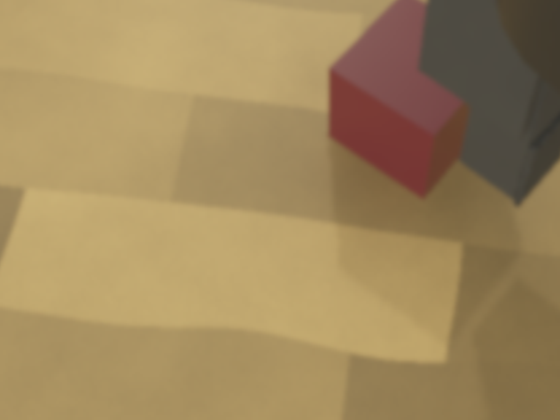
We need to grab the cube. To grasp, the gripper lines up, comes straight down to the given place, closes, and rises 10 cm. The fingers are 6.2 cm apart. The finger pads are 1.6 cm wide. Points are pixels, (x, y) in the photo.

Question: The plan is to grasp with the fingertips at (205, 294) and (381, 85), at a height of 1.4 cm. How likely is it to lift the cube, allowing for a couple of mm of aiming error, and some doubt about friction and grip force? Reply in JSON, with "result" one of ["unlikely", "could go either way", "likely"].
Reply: {"result": "unlikely"}
